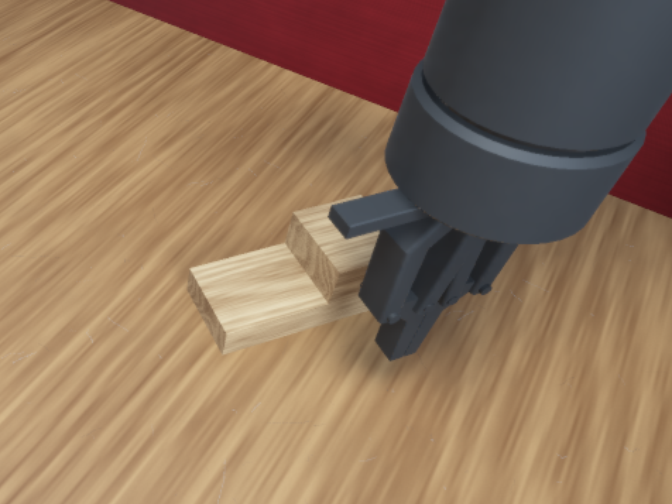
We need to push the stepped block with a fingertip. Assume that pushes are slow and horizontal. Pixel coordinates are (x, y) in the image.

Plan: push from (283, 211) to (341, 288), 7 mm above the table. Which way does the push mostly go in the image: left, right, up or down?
down

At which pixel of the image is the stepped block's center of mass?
(309, 272)

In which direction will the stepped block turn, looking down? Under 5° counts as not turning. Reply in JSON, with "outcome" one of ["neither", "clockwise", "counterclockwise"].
{"outcome": "clockwise"}
